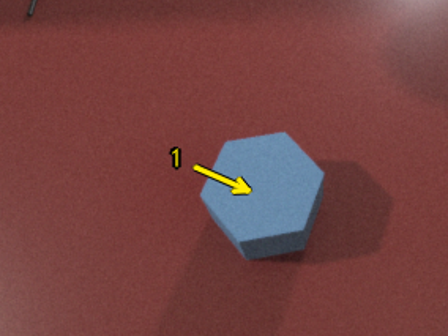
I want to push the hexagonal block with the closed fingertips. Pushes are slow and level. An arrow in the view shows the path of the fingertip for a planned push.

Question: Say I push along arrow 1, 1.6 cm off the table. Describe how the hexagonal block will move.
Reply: It slides along with almost no turn.
